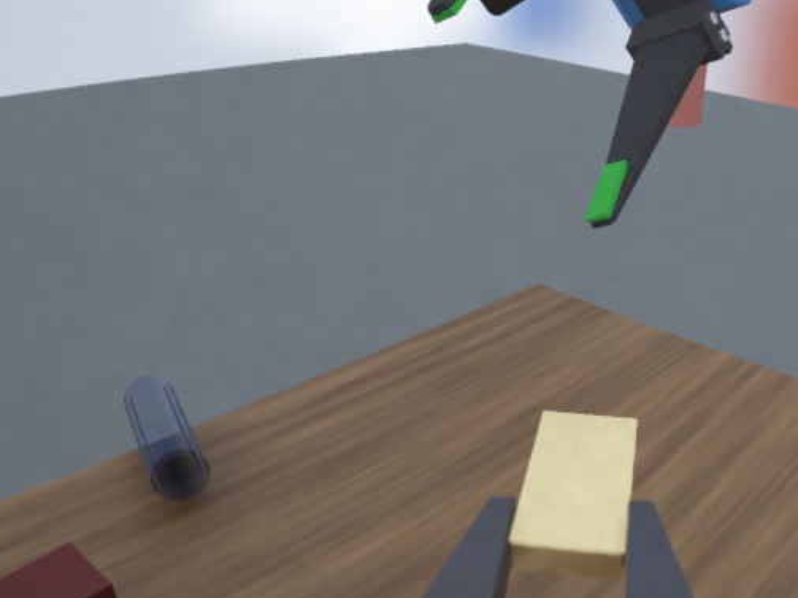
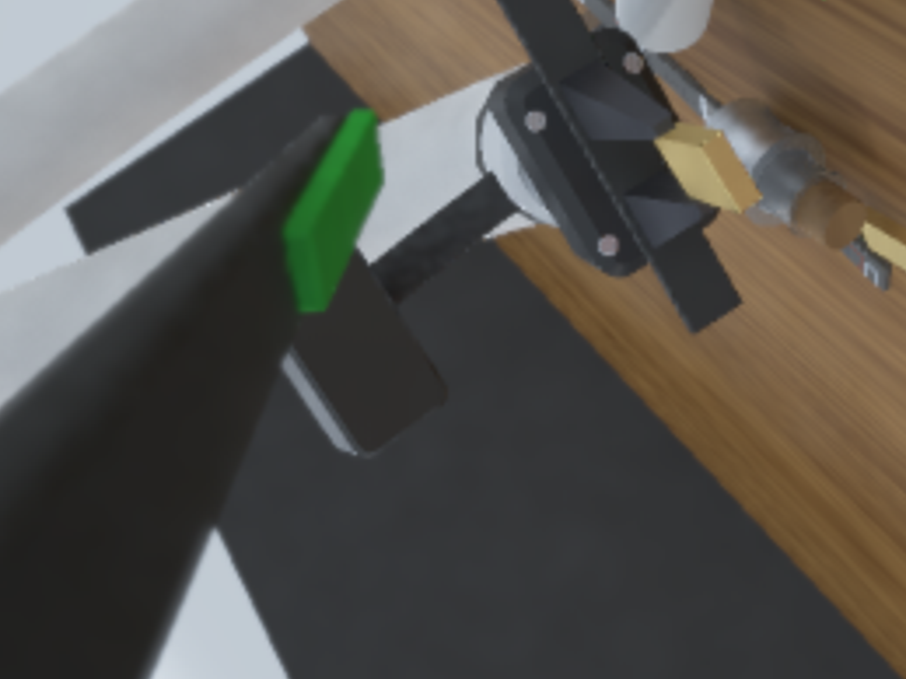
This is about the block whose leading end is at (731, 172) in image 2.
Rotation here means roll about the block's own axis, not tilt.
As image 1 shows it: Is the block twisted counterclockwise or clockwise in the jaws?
clockwise
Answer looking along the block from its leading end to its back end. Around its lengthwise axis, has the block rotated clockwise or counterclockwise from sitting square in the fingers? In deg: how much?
3° counterclockwise
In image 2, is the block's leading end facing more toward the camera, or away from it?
toward
